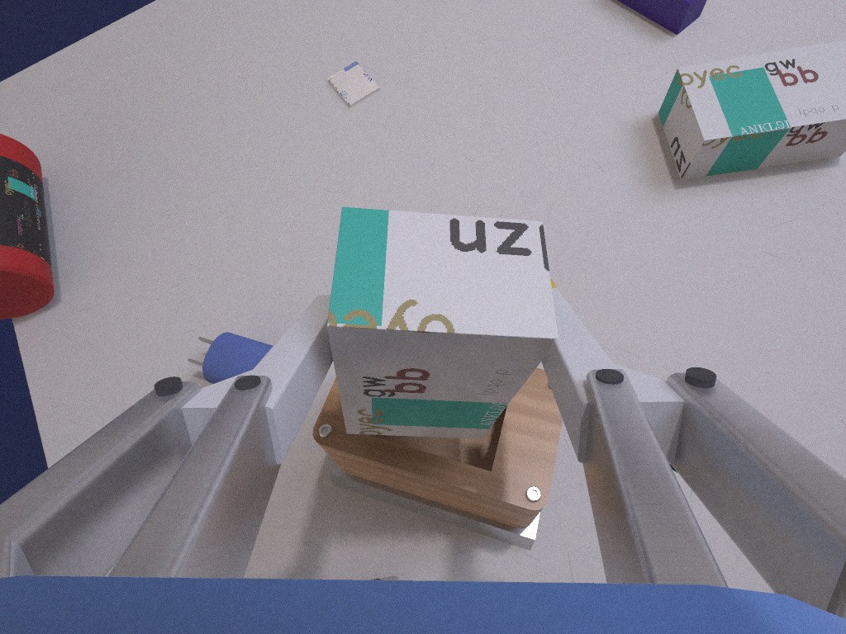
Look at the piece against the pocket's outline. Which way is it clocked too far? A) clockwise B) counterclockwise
B
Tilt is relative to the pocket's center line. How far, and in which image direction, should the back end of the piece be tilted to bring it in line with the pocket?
9° to the left
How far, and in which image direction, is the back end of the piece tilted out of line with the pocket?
9° to the right
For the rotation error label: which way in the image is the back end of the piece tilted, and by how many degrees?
Right, 9°
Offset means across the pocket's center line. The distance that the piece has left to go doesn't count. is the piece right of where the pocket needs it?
no
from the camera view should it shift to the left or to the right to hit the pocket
to the right
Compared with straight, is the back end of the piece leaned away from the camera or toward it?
Toward the camera
